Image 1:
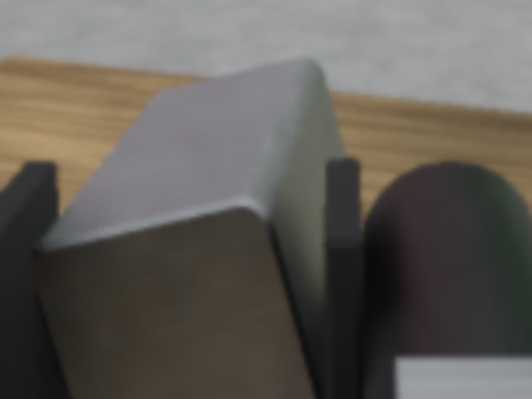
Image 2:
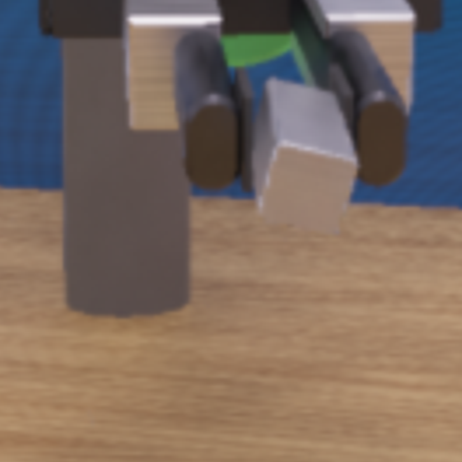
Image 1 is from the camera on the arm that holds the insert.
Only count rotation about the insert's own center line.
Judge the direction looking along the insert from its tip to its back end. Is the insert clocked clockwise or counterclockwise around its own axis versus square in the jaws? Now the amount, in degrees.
Clockwise, 14 degrees
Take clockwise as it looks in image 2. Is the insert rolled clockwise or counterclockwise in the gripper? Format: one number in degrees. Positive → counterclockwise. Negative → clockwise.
-14
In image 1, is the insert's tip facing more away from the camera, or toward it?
Away
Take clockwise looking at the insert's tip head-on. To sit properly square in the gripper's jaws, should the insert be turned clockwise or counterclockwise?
Counterclockwise
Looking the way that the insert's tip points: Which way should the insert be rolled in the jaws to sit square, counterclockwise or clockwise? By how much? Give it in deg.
Clockwise, 14 degrees
